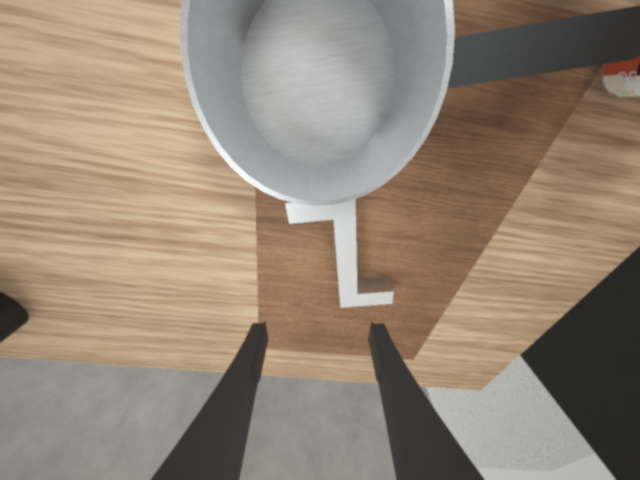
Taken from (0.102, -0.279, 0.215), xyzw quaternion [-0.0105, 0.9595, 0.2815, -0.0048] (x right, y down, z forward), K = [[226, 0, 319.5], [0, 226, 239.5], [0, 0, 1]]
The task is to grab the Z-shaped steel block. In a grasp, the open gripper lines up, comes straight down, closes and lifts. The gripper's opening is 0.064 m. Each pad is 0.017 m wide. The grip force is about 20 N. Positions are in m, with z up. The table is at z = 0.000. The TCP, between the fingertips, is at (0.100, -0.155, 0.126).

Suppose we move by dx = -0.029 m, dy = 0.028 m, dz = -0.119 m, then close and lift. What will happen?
It's held firmly, and lifts cleanly.
